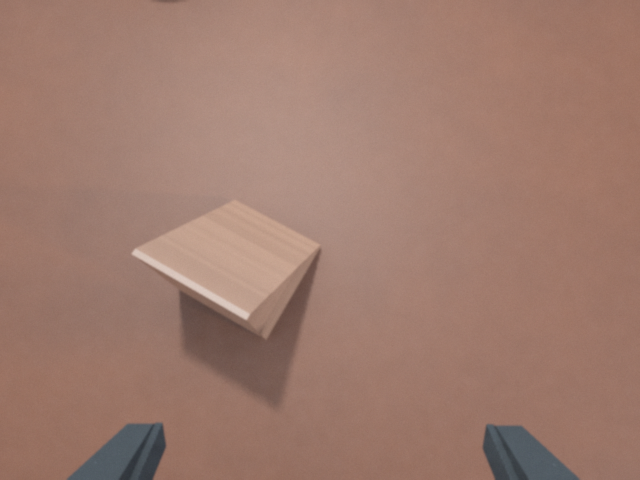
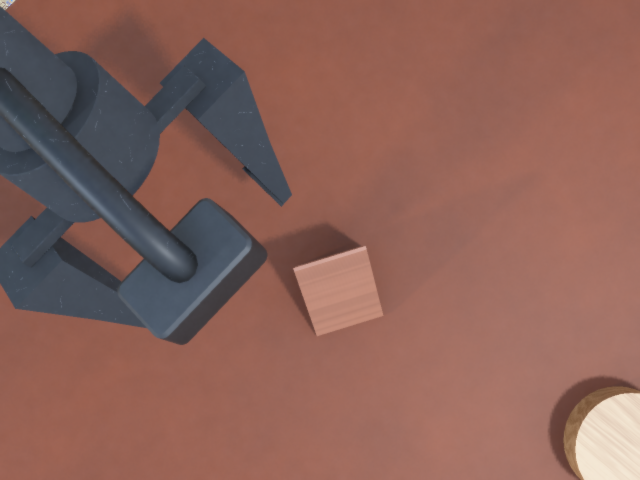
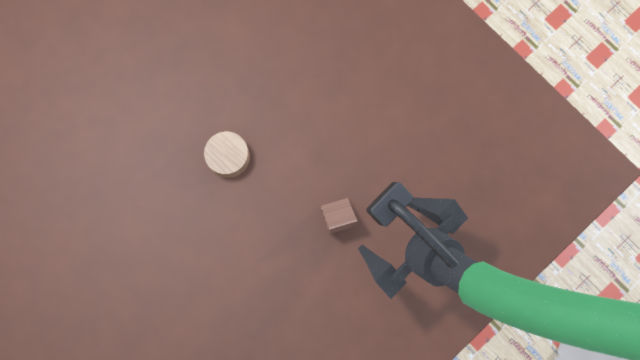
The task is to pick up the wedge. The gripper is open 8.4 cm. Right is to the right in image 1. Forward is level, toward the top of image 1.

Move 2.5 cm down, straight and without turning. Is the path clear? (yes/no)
yes

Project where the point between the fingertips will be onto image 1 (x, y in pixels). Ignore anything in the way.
(323, 428)
